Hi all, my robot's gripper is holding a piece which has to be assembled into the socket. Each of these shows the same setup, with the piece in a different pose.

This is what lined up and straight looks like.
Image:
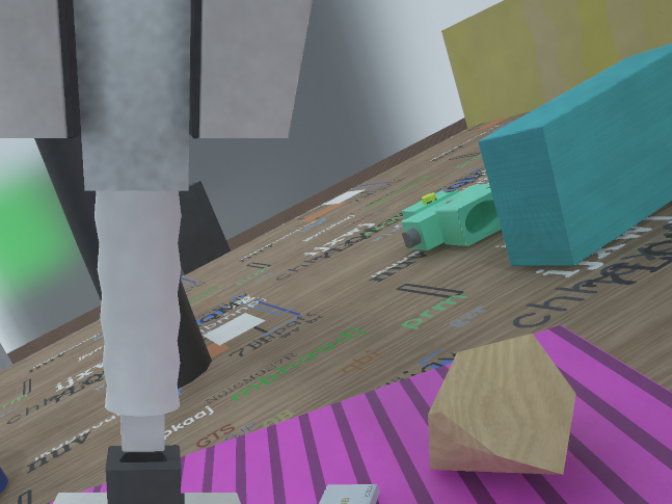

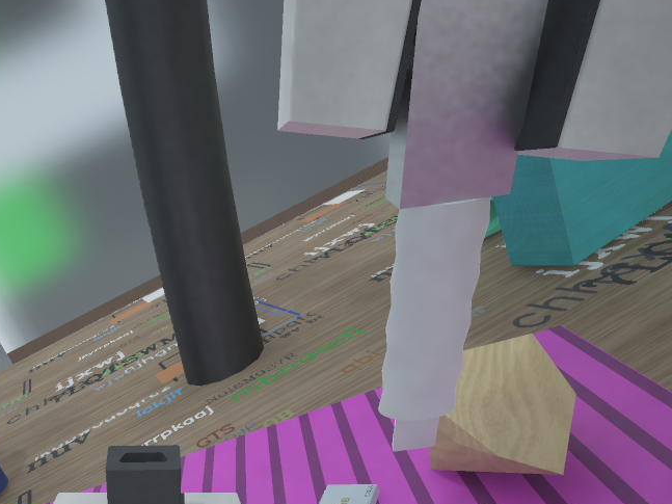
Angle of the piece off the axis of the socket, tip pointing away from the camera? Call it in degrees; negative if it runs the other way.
9
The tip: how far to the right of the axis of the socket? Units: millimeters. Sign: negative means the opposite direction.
33
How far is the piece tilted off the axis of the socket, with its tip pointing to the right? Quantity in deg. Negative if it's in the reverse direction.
5
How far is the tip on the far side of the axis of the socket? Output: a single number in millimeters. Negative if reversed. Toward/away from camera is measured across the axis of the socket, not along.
7

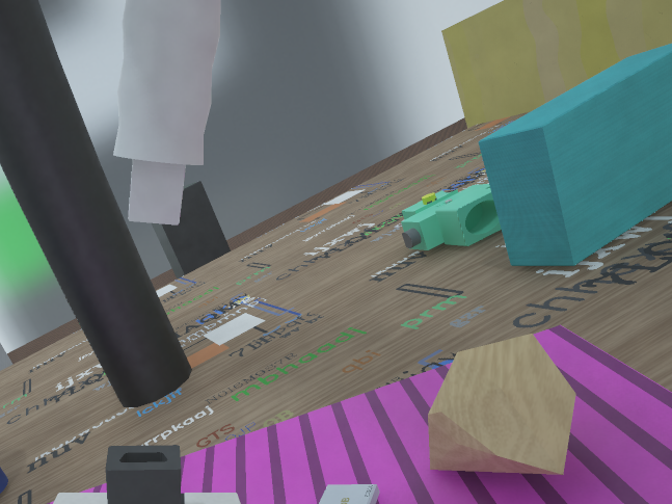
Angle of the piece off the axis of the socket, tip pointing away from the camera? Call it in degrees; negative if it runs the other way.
0
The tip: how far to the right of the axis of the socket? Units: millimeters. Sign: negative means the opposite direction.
2
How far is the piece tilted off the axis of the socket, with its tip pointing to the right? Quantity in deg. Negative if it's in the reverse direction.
-6
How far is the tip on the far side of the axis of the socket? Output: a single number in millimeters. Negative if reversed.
-1

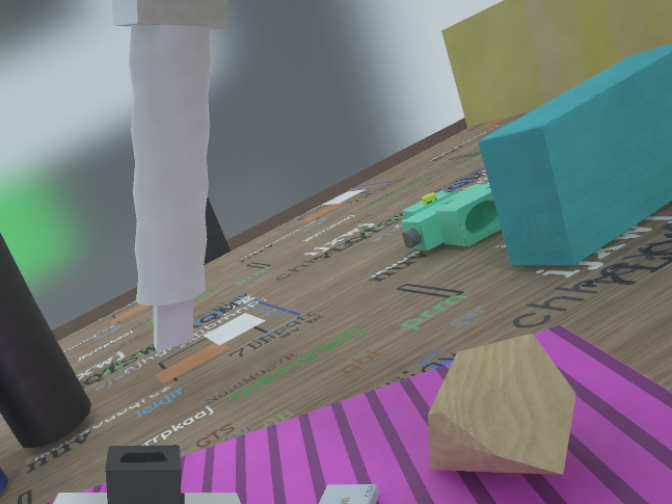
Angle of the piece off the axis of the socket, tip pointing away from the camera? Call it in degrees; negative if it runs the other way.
2
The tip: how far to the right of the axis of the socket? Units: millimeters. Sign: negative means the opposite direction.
4
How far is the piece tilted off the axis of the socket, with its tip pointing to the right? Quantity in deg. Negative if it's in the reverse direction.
0

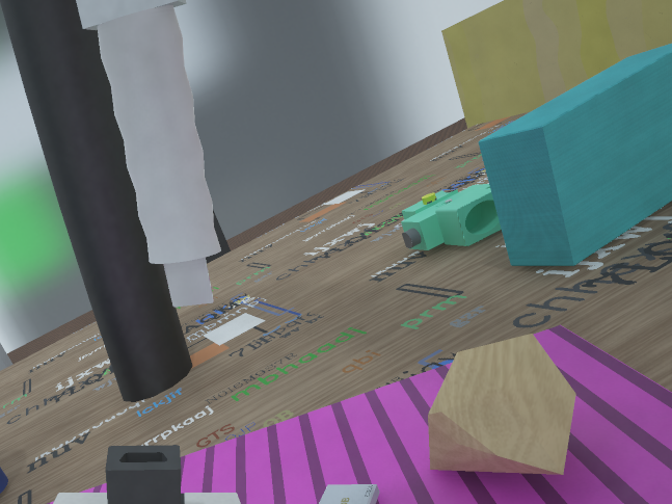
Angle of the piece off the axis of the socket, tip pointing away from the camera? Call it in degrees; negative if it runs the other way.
0
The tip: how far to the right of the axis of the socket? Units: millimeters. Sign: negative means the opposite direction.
6
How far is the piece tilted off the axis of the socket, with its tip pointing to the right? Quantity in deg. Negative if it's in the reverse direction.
12
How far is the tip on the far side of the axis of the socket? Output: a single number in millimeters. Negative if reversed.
7

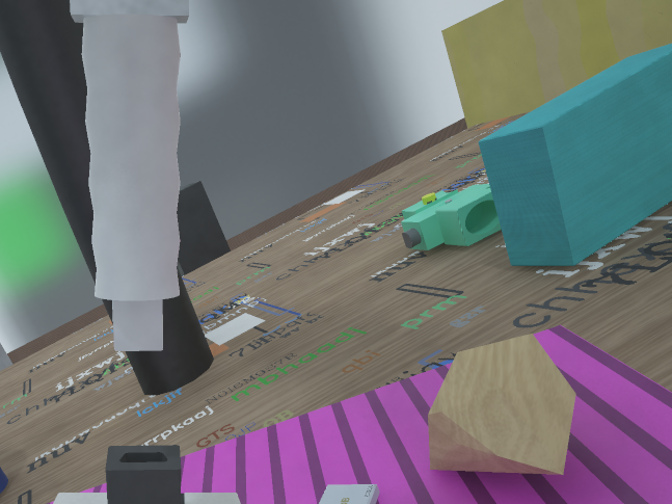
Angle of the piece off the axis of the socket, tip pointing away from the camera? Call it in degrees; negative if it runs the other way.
-3
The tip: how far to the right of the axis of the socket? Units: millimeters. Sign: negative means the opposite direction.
0
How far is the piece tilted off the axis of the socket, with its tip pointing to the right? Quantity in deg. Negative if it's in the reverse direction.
0
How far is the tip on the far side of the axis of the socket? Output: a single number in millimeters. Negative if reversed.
-3

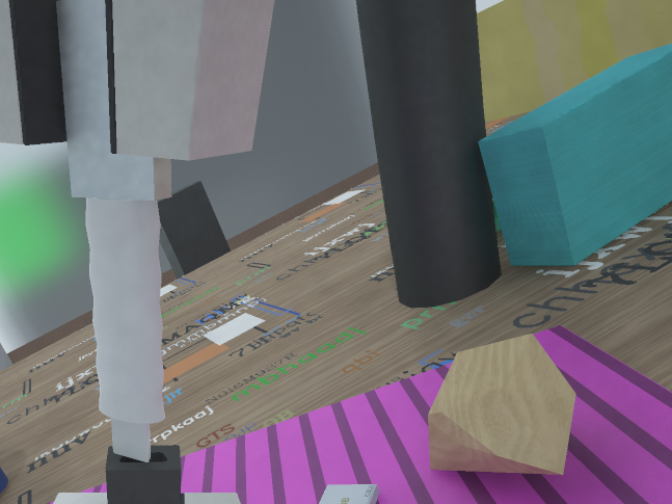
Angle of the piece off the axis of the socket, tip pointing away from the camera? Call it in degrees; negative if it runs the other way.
-3
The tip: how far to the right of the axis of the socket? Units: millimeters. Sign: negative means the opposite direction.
-1
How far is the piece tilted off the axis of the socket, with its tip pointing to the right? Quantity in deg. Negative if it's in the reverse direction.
1
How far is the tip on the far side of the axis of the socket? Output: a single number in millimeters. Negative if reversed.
0

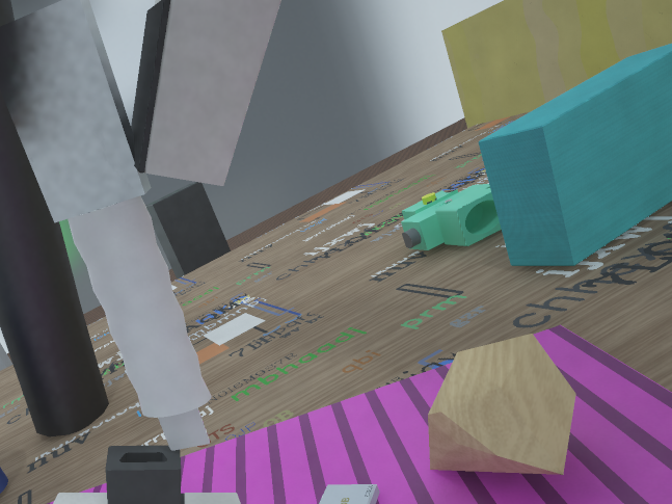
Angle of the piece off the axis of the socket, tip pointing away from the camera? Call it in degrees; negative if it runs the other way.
0
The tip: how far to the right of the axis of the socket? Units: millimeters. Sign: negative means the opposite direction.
6
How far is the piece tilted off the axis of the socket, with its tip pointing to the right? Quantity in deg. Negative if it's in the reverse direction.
18
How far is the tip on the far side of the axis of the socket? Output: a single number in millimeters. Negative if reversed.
2
